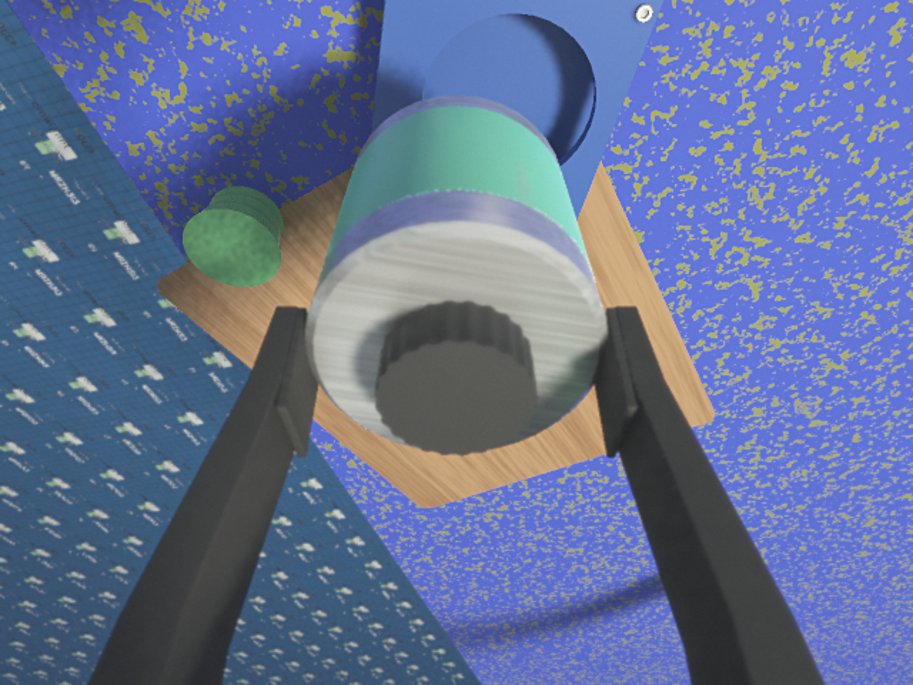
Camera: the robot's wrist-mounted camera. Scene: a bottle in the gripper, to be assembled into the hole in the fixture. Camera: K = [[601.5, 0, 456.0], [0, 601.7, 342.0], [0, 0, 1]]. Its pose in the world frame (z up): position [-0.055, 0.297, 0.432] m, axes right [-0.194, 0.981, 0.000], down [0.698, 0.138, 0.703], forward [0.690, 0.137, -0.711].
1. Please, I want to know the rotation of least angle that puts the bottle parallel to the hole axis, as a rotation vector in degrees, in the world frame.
[-1, 4, 0]
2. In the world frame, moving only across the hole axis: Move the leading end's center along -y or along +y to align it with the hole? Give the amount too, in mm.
18.9 mm +y
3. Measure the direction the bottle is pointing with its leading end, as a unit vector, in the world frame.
[0.08, 0.02, -1.00]
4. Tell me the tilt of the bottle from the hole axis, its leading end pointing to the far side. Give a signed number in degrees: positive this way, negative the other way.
5
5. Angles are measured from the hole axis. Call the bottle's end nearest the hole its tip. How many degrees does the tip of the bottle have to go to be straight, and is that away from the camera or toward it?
5°, toward the camera
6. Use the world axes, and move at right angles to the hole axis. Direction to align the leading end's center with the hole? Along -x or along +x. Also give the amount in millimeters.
3.7 mm -x
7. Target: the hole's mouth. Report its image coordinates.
x=508, y=108
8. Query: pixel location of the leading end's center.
x=457, y=200
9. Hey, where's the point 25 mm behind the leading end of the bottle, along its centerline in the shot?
x=456, y=244
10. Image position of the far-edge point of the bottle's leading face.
x=466, y=281
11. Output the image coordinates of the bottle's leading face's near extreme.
x=445, y=100
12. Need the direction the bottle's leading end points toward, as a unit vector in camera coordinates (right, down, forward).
[0.00, -0.64, 0.76]
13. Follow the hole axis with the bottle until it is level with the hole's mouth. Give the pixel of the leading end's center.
x=456, y=108
